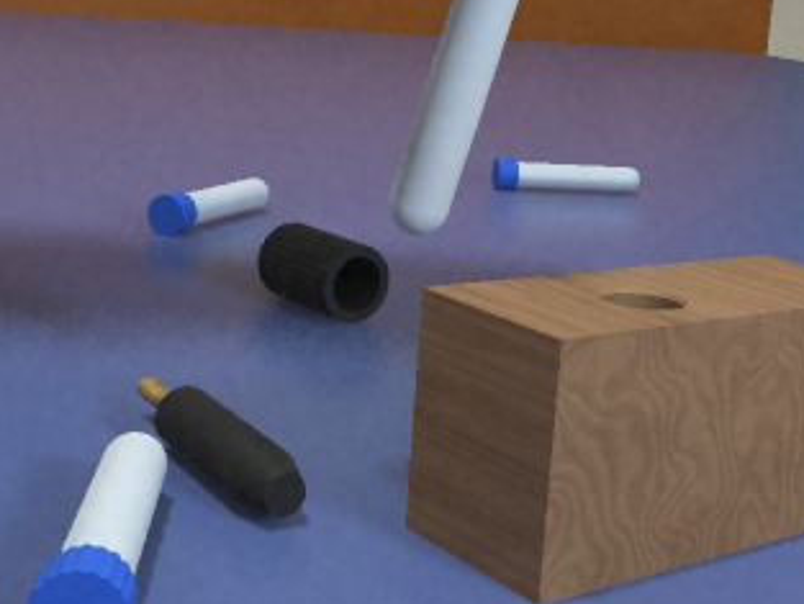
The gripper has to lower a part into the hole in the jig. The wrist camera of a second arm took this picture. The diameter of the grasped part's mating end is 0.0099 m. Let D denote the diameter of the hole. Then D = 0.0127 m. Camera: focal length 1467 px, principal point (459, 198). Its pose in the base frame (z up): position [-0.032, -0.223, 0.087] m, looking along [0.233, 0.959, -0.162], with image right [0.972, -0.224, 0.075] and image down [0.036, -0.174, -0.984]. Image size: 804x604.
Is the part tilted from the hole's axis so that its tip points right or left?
left
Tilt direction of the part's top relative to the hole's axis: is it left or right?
right
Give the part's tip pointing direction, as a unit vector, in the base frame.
[-0.23, 0.08, -0.97]
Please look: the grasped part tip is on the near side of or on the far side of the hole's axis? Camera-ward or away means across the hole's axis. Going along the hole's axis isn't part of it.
far side
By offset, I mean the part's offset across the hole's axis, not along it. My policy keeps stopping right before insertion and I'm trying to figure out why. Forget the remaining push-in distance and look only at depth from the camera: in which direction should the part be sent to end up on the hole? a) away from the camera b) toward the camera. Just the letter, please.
b
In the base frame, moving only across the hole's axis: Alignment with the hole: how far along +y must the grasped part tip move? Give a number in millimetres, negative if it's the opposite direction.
-24.6
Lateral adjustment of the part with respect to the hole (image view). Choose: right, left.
Right
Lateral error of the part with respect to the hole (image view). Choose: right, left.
Left
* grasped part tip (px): (409, 232)
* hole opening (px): (641, 298)
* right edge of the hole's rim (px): (683, 302)
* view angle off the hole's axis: 77°
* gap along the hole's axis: 4.3 mm
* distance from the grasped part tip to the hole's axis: 39.9 mm
